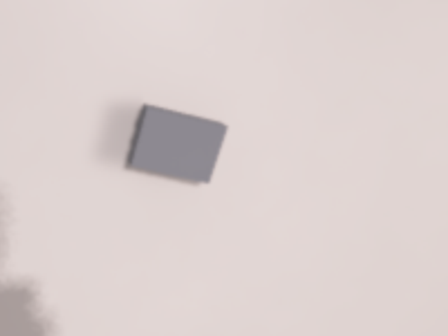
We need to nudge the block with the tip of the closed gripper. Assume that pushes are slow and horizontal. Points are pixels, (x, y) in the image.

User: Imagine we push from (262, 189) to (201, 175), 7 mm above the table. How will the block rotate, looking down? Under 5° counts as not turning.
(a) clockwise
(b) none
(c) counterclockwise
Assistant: a
